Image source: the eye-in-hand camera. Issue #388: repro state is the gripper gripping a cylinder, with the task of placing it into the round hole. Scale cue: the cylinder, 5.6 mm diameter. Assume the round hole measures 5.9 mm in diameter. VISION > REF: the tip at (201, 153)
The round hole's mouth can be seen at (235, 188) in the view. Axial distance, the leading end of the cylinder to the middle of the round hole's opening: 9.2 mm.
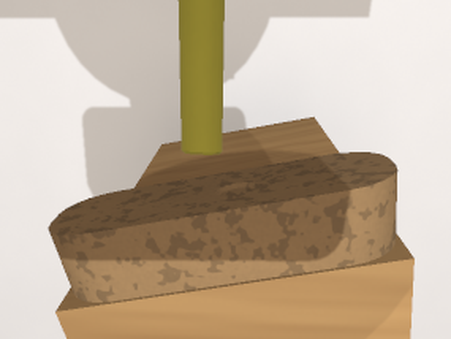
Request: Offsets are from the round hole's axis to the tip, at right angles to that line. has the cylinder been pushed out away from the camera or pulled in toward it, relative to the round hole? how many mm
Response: pulled in toward the camera, 14 mm
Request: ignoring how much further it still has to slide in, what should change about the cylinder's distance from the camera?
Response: make it farther
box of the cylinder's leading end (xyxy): [181, 151, 222, 155]
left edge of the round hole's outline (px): (219, 192)
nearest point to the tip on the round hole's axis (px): (226, 130)
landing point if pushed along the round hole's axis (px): (214, 218)
